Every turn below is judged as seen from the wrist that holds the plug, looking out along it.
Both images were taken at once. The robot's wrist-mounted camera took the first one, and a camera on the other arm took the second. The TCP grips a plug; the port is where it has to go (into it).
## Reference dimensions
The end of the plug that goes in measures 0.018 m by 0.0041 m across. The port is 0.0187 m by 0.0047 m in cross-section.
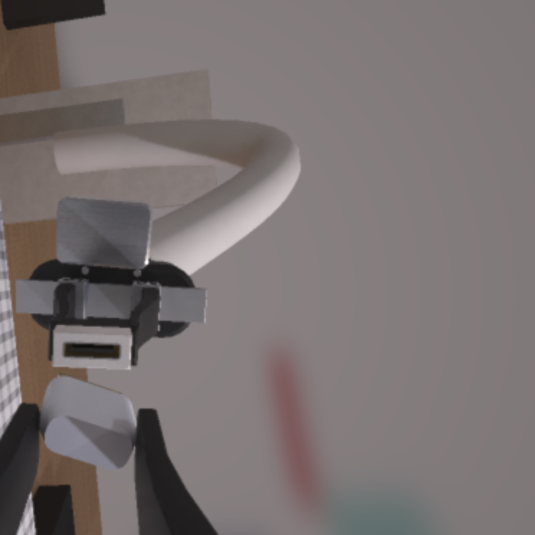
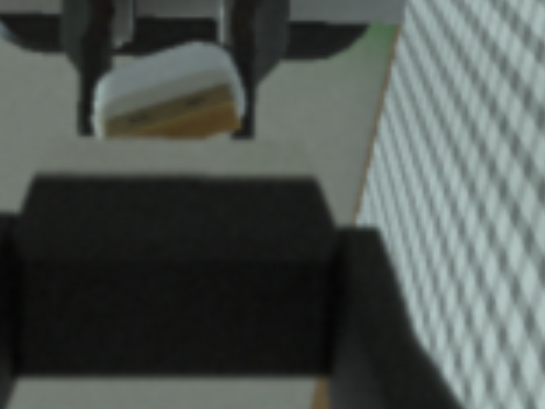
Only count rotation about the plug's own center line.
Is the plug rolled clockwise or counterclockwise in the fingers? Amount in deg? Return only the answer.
Clockwise, 18°

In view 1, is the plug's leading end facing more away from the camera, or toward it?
Away

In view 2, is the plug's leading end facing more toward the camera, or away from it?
Toward

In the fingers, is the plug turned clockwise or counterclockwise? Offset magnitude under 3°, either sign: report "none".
Clockwise
